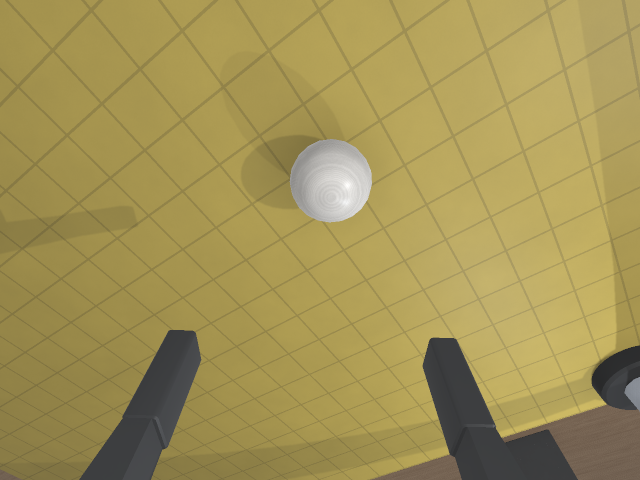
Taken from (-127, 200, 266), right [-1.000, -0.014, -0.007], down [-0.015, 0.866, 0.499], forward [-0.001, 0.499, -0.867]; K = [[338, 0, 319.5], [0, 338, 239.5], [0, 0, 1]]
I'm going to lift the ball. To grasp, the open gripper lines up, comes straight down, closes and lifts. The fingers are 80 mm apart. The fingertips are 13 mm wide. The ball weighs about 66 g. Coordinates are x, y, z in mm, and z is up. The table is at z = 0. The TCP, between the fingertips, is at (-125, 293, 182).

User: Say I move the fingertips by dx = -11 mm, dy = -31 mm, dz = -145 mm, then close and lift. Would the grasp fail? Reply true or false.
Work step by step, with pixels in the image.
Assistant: Open fingertips: (275, 148) and (392, 152)
Their height above the table: 37 mm
Way in: clear.
The fingers overlap it by 16 mm from their tips.
They meet a corner or a slope.
That's too steep for friction to hold.
Answer: true

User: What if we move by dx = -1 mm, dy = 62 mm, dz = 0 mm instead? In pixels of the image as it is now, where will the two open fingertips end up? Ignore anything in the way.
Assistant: (225, 445) and (405, 450)

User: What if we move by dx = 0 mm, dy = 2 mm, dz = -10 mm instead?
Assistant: (208, 329) and (417, 335)
